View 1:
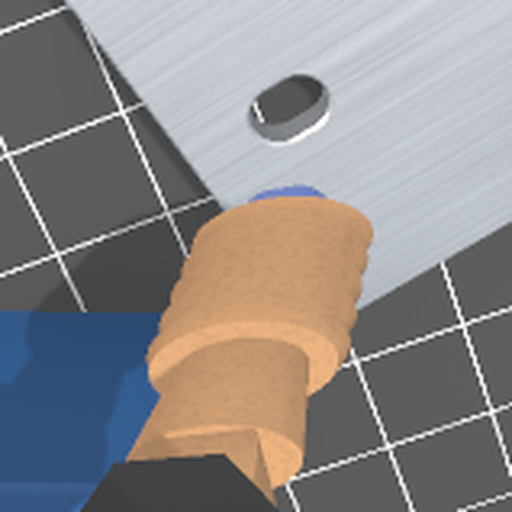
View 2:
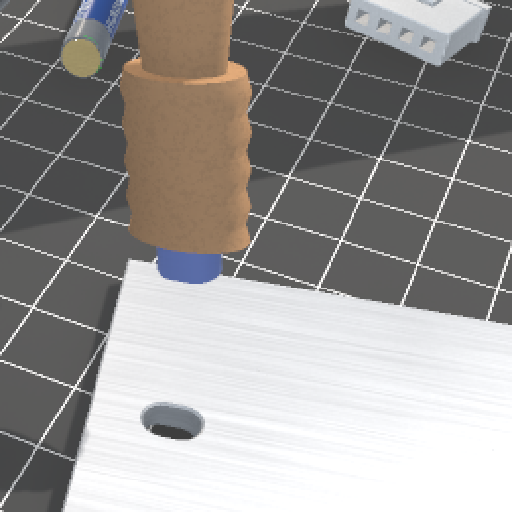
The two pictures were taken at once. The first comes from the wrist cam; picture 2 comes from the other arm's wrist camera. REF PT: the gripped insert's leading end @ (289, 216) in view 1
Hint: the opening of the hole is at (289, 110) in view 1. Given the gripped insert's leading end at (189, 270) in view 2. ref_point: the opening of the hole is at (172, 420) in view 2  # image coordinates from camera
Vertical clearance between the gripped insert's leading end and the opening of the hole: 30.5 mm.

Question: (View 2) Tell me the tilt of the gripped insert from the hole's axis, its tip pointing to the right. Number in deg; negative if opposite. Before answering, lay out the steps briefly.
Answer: Tip at (189, 270)
30 mm back along its center line: (184, 79)
If it were straight, that would be at (223, 98)
The difference has a component of 42.9 px to the left
At about 7.45 px/mm, that's 42.9 / 7.45 = 5.8 mm
Its rear end leans asin(5.8 / 30) = 11° that way, so its tip points to the right
=> +11

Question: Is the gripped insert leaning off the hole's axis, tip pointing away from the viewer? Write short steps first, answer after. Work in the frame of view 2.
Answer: If it were straight, the gripped insert would be seen about 50° from end-on
It's seen about 60° from end-on
Its rear end leans 60 - 50 = 10° away from the viewer, so its tip points toward the viewer
=> no

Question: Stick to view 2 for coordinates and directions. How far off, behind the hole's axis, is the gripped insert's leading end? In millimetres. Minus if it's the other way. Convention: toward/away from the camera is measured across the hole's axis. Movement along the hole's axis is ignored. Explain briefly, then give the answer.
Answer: View 2: tip at (189, 270), hole at (172, 420)
View 1: tip at (289, 216), hole at (289, 110)
Let g be the gap along the axis, d the offset away from view 2's camera, and s the offset to the right in view 2
s ≈ -2.2 mm
In view 2 it looks 23.0 mm out along the axis: 0.68 g + 0.73 d + 0.01 s = 23.0
In view 1 it looks 10.9 mm out along the axis: 0.42 g - 0.86 d - 0.28 s = 10.9
Solving: g = 30.6 mm, d = 3.0 mm
=> +3.0

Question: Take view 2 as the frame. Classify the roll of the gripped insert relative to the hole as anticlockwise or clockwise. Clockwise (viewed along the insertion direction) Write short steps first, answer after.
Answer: Across its tip, its midline runs from (161, 265) to (217, 275)
Matched to the hole, that would run from (158, 270) to (220, 270)
So it's rolled about 18° clockwise
=> clockwise
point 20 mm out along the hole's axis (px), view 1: (309, 182)
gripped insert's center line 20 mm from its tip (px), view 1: (261, 306)
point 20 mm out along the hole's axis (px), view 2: (190, 336)
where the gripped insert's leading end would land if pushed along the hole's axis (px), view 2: (162, 405)
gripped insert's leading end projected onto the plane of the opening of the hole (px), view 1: (261, 101)

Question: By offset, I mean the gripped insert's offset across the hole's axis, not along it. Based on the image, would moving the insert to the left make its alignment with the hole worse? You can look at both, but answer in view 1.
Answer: Yes

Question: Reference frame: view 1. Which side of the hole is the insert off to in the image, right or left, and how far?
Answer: Left, 3.1 mm
